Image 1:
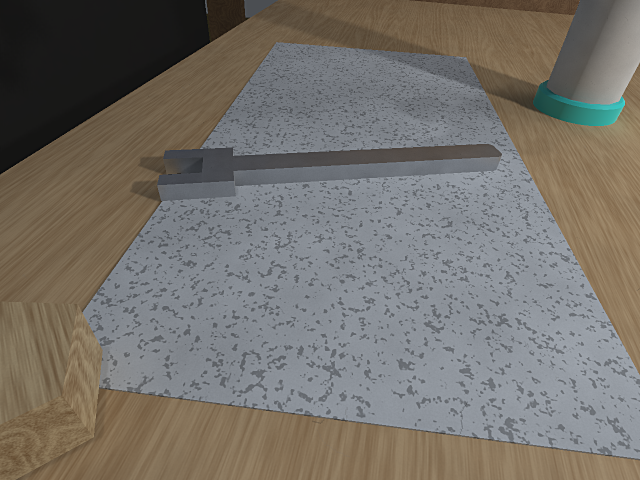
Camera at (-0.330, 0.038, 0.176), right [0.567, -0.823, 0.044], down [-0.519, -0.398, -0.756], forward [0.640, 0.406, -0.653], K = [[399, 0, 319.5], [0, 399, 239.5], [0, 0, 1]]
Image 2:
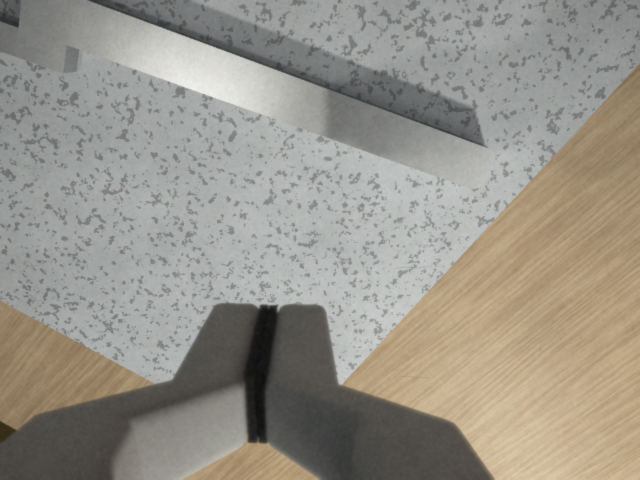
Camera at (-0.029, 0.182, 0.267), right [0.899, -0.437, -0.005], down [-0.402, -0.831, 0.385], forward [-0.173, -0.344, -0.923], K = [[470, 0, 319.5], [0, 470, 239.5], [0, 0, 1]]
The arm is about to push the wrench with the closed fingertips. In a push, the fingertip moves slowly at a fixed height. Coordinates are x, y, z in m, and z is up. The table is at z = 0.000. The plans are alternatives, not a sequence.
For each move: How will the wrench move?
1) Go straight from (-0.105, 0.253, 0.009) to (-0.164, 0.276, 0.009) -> It slides, and turns counterclockwise by about 10° (seen from above).
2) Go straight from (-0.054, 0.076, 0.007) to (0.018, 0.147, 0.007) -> It slides, and turns counterclockwise by about 20° (seen from above).
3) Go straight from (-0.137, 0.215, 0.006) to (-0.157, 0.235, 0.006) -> It slides along with almost no turn.
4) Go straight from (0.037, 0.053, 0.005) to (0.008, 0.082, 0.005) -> It slides along with almost no turn.
